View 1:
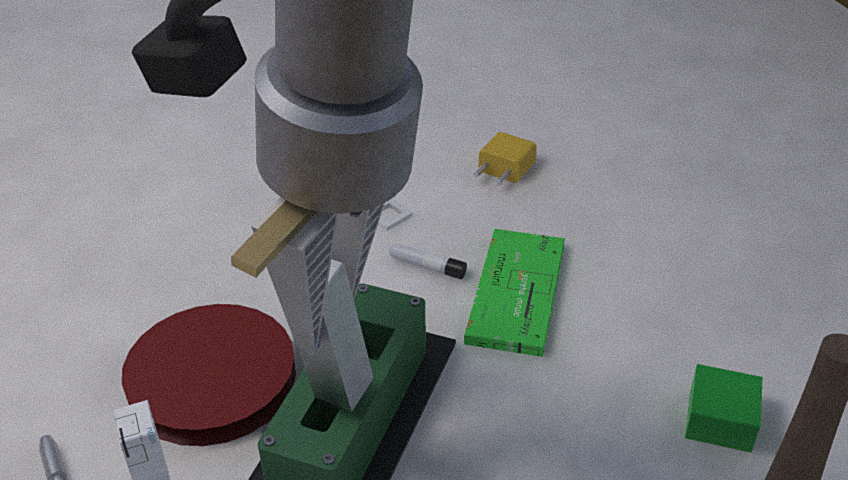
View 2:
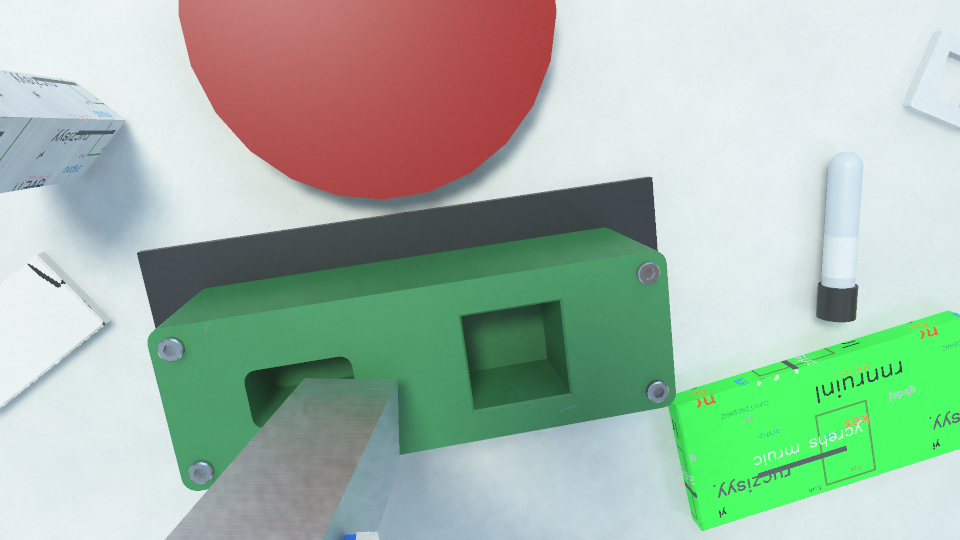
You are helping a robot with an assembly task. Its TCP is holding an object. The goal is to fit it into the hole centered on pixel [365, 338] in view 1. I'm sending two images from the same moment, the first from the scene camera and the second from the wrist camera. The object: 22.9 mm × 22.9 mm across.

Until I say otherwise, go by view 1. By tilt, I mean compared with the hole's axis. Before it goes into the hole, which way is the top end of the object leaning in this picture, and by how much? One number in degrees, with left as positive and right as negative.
6°

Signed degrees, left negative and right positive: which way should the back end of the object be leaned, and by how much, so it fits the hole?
+6°

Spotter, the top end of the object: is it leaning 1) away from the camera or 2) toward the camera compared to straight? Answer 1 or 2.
2

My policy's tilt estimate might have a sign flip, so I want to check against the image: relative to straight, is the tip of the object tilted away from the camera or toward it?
The tip is tilted away from the camera.

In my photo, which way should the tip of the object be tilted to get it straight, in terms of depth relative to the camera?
Toward the camera

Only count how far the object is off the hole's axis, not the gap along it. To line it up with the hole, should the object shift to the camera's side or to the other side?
the other side

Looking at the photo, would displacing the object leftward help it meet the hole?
No

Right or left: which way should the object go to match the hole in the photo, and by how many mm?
Right, 13.5 mm

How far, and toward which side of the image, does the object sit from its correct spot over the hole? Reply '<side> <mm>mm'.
left 13.5mm

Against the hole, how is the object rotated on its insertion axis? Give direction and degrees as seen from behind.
Clockwise 8°
